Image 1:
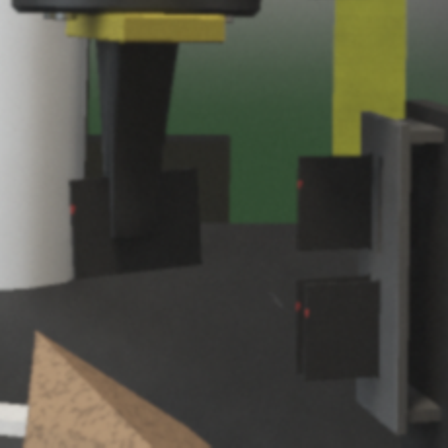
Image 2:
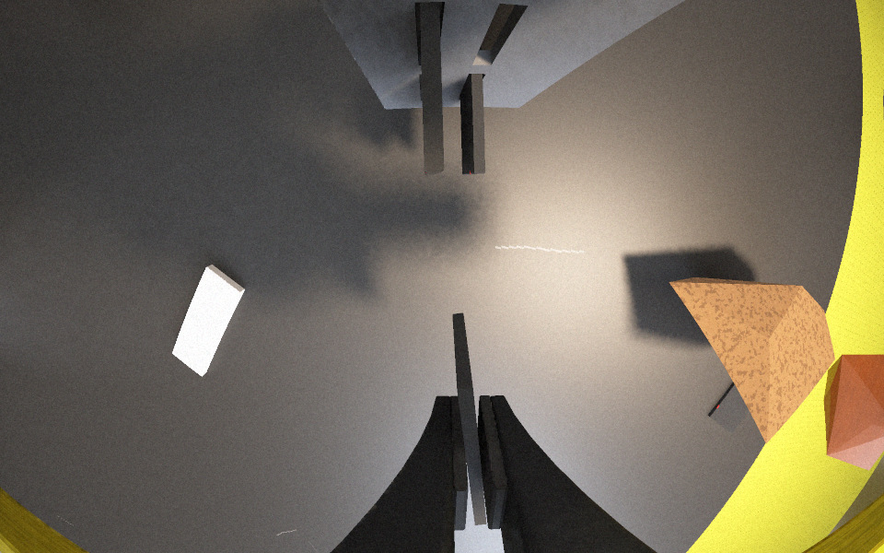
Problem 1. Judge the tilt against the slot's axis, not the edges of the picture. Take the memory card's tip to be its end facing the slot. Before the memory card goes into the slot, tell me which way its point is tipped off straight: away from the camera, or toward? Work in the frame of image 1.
Away
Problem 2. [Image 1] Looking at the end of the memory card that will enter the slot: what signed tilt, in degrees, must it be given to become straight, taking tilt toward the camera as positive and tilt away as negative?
5°
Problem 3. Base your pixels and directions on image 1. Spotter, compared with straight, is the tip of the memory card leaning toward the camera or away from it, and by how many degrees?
Away from the camera, 5°
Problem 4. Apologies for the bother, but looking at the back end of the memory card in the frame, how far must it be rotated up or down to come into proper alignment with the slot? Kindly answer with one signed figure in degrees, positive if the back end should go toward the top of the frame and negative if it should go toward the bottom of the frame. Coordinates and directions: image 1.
+4°
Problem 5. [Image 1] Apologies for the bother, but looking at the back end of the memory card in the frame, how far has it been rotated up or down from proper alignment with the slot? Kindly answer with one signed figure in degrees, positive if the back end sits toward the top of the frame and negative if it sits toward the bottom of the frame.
-4°
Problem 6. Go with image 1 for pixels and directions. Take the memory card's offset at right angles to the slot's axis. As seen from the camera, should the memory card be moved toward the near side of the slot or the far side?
near
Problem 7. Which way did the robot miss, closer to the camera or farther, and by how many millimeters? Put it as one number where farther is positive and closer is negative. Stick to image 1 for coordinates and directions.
+6 mm
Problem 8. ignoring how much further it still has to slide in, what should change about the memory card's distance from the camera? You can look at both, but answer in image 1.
make it closer
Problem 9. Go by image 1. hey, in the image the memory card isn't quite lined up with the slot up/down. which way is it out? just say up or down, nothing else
down
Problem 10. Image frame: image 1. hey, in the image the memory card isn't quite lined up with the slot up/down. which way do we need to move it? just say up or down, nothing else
up
